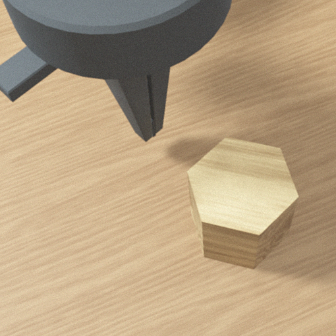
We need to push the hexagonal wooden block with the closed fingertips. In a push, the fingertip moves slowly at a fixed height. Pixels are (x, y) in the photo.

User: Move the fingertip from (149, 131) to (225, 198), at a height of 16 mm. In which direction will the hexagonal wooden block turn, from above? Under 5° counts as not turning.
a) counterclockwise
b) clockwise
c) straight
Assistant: c
